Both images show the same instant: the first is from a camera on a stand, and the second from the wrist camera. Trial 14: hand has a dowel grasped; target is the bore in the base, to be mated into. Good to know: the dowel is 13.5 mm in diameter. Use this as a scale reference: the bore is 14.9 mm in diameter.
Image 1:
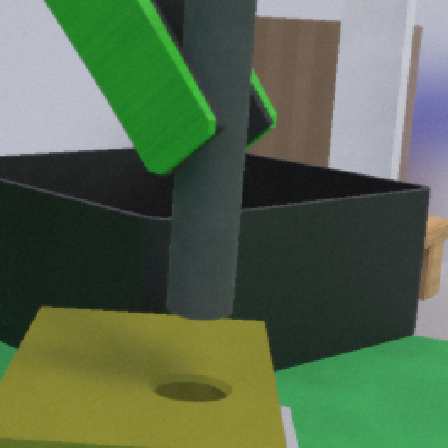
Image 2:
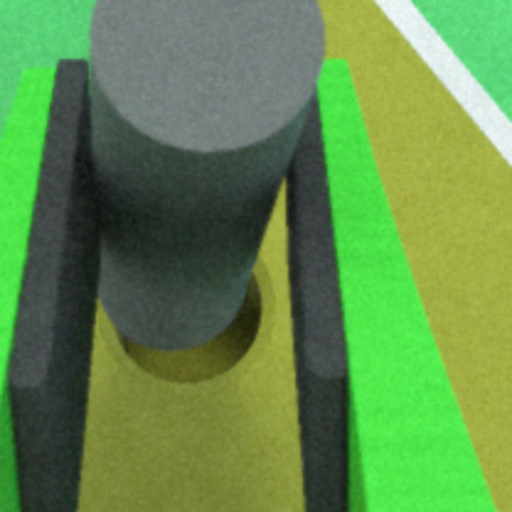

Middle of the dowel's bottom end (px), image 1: (199, 308)
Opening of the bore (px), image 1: (190, 387)
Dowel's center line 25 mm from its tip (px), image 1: (208, 189)
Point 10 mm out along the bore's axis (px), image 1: (193, 341)
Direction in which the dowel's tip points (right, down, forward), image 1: [-0.06, 0.95, 0.31]
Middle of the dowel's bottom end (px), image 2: (171, 276)
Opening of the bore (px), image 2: (186, 306)
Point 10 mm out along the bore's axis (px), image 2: (182, 292)
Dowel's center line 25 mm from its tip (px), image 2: (181, 212)
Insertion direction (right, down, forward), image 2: [0.00, 0.23, 0.97]
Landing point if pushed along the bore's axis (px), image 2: (177, 302)
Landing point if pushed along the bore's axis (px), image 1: (194, 387)

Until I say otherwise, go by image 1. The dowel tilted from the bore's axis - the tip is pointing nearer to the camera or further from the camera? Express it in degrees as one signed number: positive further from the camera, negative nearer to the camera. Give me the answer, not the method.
5

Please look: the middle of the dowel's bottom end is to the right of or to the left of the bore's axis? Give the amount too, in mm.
0.8 mm right

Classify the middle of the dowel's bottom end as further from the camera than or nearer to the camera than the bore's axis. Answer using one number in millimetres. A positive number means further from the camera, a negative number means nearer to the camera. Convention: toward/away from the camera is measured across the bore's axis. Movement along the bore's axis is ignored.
0.4

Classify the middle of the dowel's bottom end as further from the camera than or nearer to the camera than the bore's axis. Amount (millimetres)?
0.4 mm further

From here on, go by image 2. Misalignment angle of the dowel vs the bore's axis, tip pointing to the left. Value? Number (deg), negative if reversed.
4

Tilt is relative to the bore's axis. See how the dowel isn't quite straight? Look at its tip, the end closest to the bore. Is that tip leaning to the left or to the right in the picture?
Left

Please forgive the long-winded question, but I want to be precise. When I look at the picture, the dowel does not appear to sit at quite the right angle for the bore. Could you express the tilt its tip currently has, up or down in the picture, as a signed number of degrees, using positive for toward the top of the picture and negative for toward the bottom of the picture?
-3°

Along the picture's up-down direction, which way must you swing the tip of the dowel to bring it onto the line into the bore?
Upward
